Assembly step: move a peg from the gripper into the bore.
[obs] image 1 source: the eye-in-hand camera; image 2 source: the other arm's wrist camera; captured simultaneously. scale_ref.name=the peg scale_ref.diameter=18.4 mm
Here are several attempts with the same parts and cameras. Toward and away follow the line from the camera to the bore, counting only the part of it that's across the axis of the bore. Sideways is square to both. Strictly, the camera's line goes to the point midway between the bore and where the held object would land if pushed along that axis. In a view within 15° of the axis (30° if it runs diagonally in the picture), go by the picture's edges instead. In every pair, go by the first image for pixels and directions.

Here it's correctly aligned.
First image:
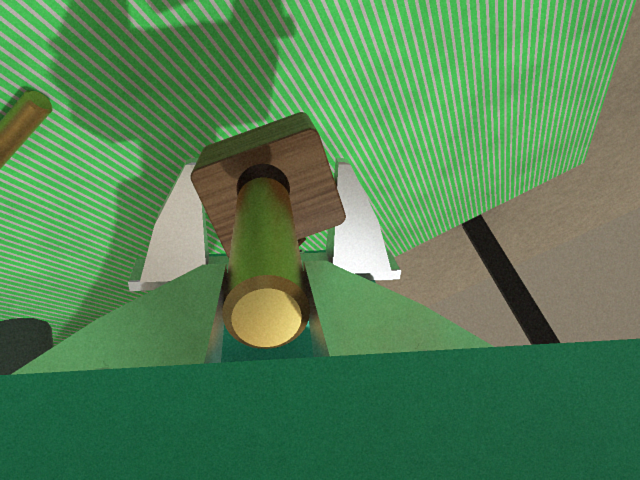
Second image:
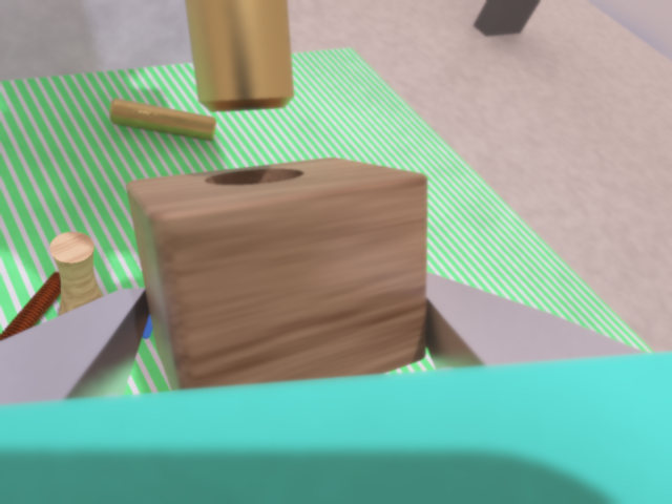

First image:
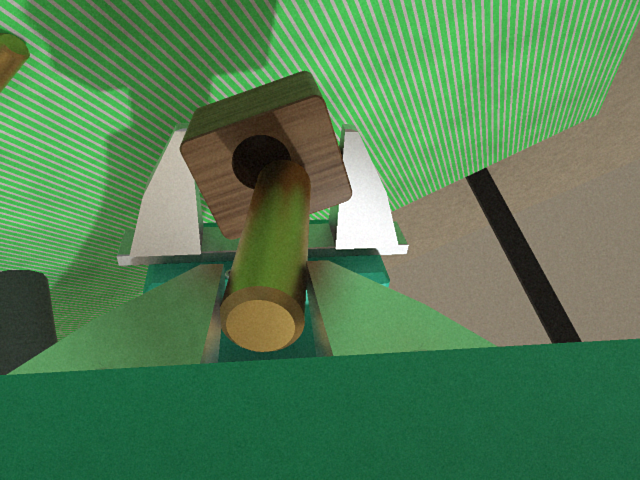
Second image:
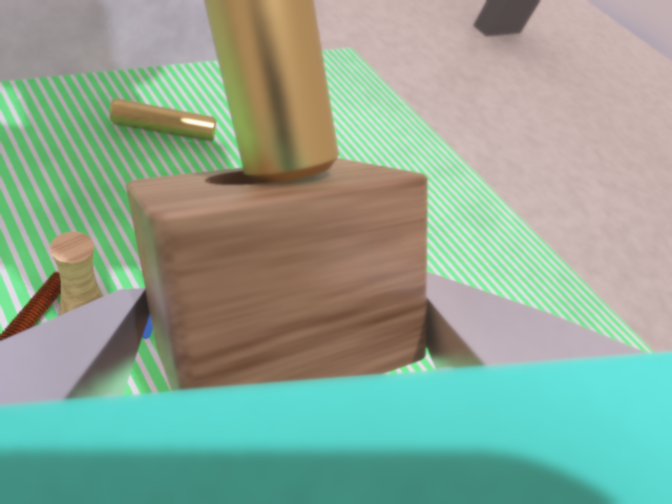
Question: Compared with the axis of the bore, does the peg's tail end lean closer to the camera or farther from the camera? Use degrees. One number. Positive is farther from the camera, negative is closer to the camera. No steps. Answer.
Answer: 0
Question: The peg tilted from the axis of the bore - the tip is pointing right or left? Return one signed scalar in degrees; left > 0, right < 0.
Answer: -7
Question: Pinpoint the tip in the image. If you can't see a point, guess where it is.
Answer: [284, 182]
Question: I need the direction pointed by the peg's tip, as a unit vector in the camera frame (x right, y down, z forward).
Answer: [0.00, -0.52, 0.85]
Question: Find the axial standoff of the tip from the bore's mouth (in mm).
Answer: 1.0 mm

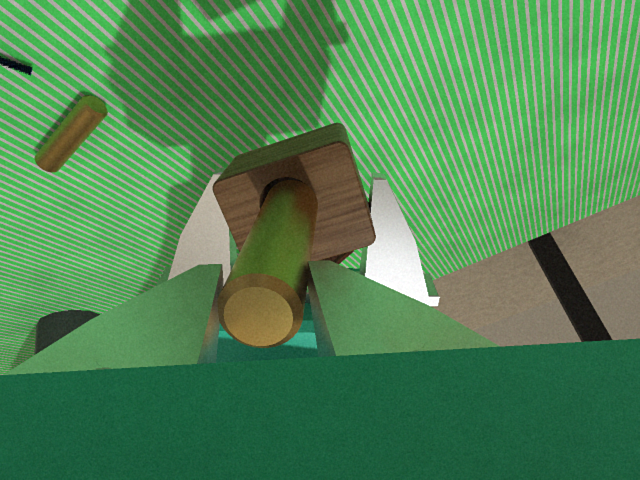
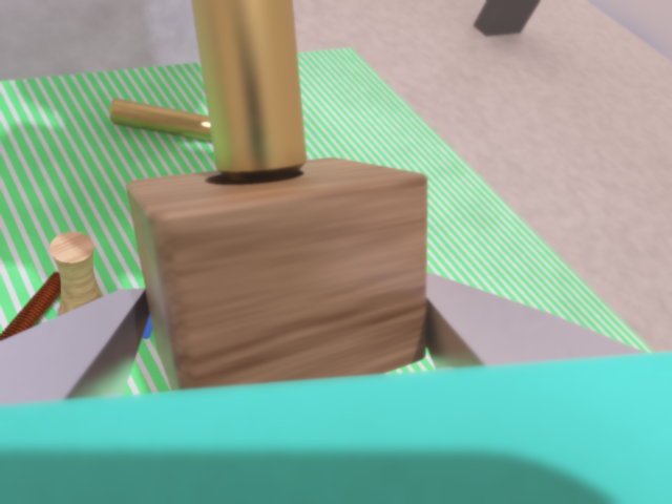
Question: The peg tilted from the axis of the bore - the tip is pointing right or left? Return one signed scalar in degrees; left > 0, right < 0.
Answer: -1
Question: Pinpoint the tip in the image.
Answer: [292, 203]
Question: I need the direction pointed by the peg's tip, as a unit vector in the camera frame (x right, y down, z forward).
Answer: [0.04, -0.40, 0.92]
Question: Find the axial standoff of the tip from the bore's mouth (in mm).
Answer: 0.3 mm

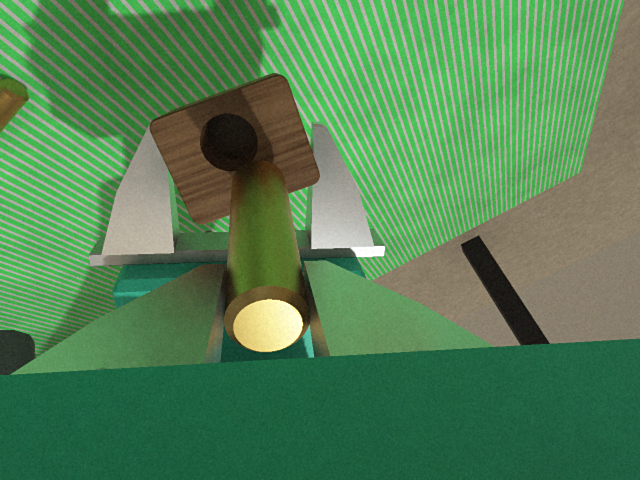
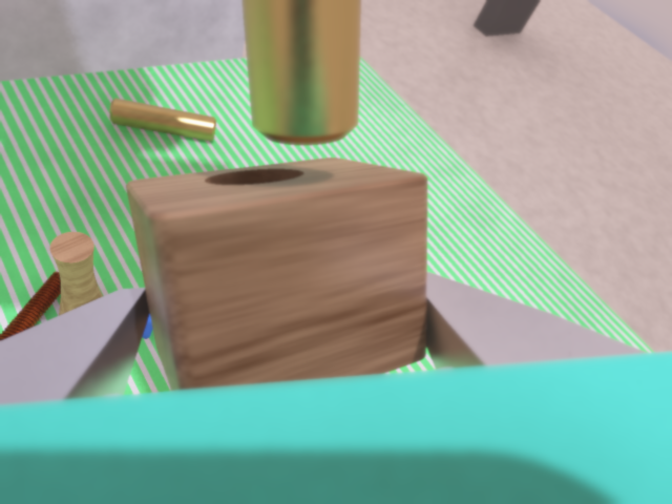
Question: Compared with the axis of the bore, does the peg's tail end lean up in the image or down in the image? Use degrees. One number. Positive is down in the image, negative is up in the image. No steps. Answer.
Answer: 11
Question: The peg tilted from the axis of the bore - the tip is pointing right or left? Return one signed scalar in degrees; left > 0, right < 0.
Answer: 1
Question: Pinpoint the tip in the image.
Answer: [258, 183]
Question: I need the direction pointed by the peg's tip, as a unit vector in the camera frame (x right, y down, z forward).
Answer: [-0.14, -0.52, 0.84]
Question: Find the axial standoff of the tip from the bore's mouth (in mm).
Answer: 8.6 mm

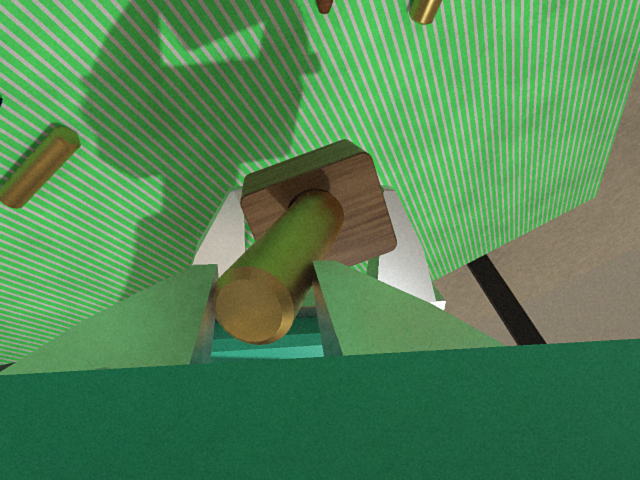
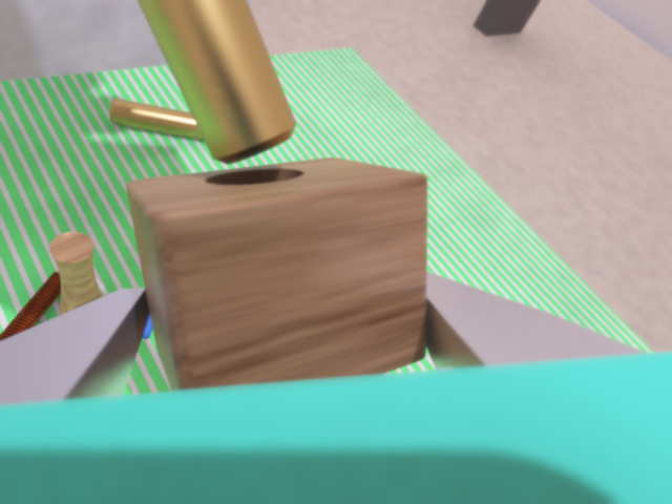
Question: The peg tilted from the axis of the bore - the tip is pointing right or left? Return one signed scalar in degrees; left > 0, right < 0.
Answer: -17
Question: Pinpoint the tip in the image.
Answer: [319, 214]
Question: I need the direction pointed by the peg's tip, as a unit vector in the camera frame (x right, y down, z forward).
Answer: [0.20, -0.33, 0.92]
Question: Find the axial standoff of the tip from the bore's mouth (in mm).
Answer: 4.9 mm

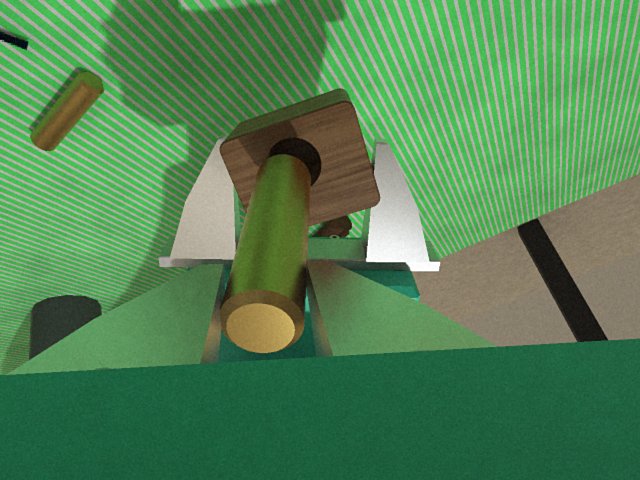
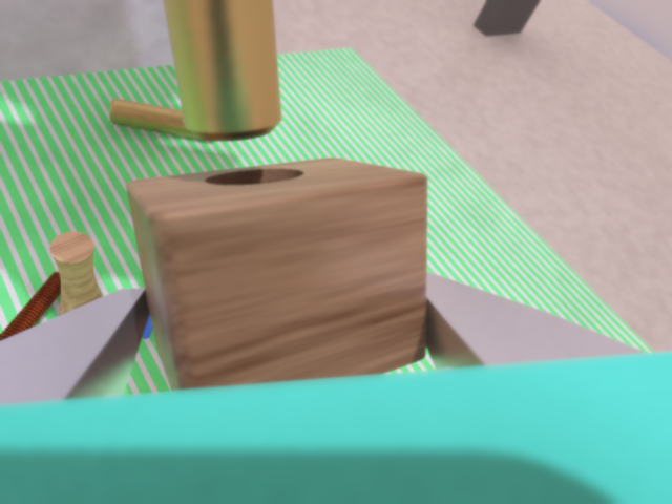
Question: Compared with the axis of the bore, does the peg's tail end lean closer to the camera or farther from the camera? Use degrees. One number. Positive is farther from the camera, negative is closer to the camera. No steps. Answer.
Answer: 9
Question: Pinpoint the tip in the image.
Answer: [284, 177]
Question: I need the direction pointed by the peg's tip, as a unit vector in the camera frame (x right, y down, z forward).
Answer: [0.00, -0.55, 0.83]
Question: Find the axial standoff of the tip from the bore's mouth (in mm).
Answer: 9.0 mm
